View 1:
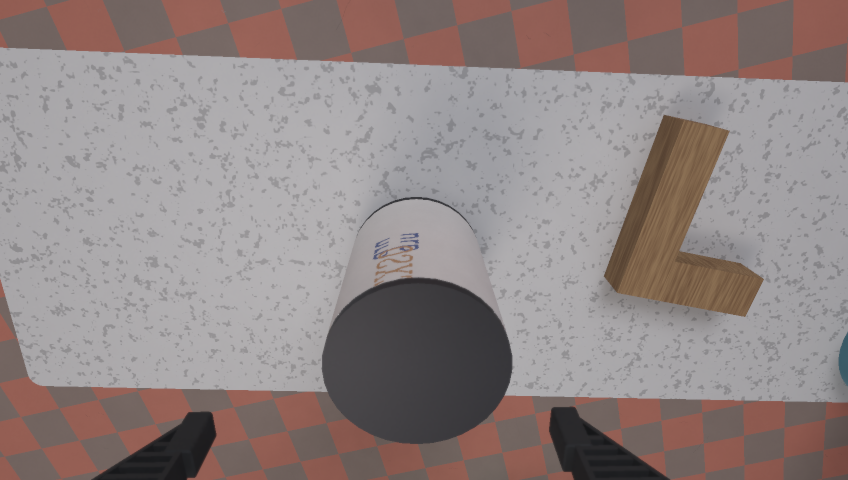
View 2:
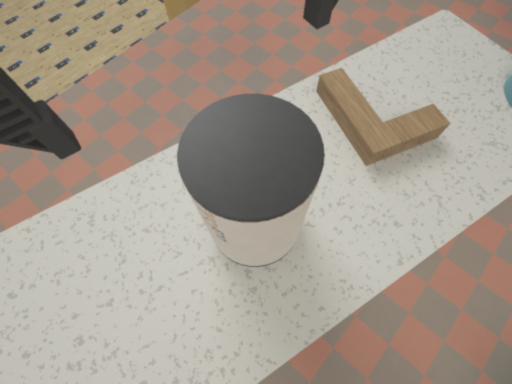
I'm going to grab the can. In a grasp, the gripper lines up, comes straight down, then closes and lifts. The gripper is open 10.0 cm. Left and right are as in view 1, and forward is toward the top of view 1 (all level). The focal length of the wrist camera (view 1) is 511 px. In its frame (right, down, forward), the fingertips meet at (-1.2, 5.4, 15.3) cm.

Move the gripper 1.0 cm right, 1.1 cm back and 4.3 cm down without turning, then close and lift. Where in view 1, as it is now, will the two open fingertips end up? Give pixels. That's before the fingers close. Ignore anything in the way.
(286, 368) and (545, 365)

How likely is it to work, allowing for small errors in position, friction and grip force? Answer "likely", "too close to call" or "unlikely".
too close to call
